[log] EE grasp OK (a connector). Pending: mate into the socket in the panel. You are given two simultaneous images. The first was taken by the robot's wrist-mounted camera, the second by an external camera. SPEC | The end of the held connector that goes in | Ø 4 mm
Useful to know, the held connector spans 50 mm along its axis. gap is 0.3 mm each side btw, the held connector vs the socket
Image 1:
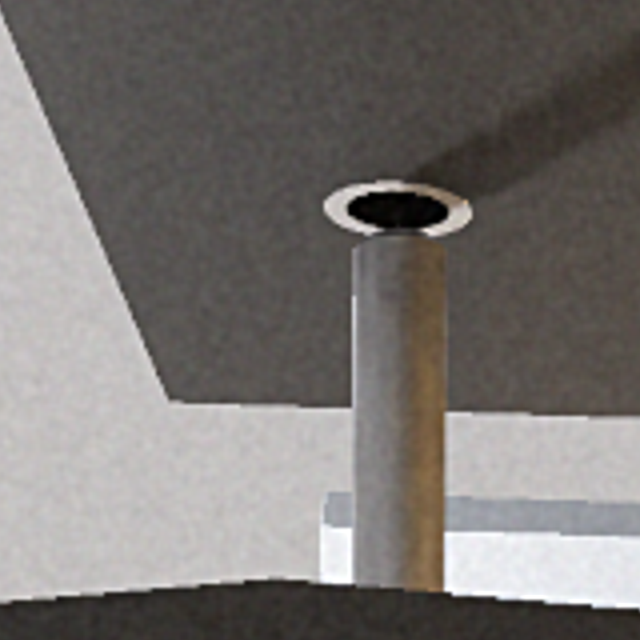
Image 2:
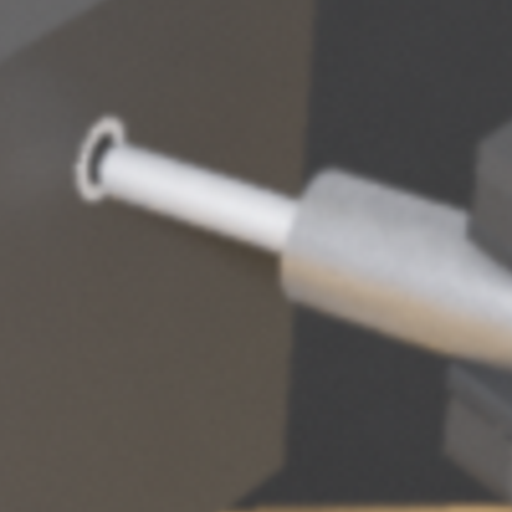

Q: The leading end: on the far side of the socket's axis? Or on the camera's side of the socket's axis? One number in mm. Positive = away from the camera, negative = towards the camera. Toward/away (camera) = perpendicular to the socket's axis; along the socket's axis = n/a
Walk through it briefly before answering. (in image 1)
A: Image 1: leading end at x=399, y=239, socket at x=398, y=209
Image 2: leading end at x=108, y=166, socket at x=101, y=159
Let g be the gap along the axis, d the offset away from image 1's camera, and s the offset to the right in image 1
s ≈ 0.1 mm
In image 1 it looks 1.2 mm out along the axis: 0.93 g + 0.36 d = 1.2
In image 2 it looks 0.7 mm out along the axis: 0.89 g - 0.41 d + 0.2 s = 0.7
Solving: g = 1.1 mm, d = 0.6 mm
=> 0.6
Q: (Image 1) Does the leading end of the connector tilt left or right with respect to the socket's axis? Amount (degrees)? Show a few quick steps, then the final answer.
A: Leading end at x=399, y=239
10 mm back along its center line: x=398, y=464
If it were straight, that would be at x=390, y=465
The difference has a component of 8.2 px right
At about 23.47 px/mm, that's 8.2 / 23.47 = 0.3 mm
Its rear end leans asin(0.3 / 10) = 2° that way, so its leading end points left
=> left, 2°
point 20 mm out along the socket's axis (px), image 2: x=329, y=228
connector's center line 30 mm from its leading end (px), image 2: x=455, y=282
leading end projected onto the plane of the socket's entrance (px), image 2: x=96, y=163
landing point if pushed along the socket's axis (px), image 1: x=400, y=215
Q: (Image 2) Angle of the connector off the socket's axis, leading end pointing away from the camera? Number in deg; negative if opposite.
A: -1
